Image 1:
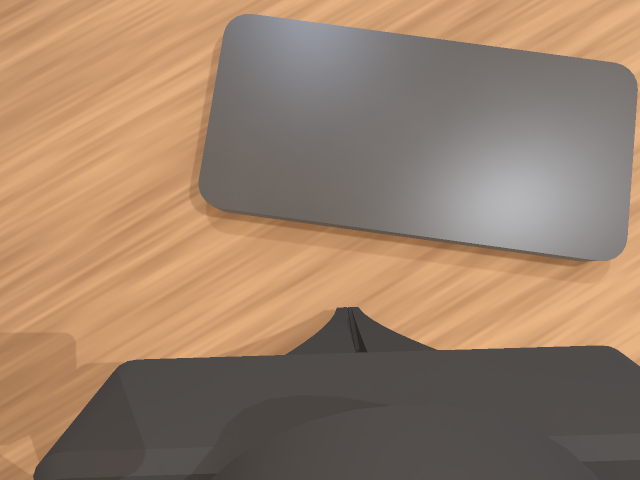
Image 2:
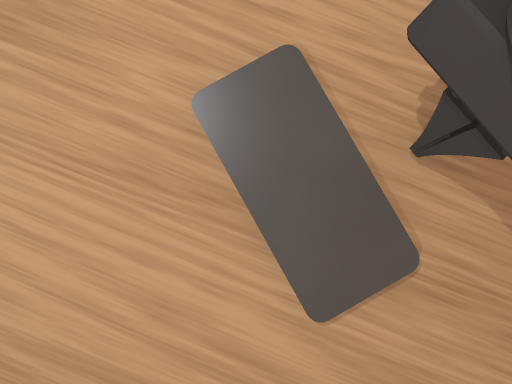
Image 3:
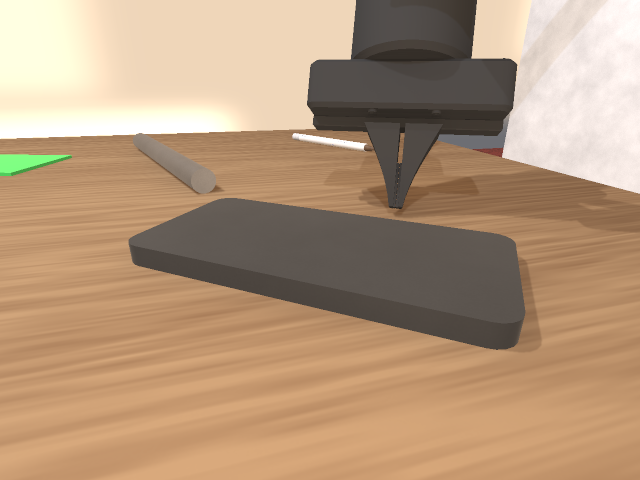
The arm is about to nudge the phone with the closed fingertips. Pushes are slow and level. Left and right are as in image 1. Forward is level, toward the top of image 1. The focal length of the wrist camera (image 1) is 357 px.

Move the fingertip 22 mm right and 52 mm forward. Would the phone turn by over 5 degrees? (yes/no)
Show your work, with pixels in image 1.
The push goes from [347, 315] to [403, 176].
In image 1, it goes mostly up.
The center of mass is at [417, 138].
The push's line passes through the center of mass.
Pushing up, through the center of mass, slides it with almost no turn.
Answer: no

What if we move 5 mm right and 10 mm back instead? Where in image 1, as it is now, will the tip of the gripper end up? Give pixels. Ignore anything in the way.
[361, 344]
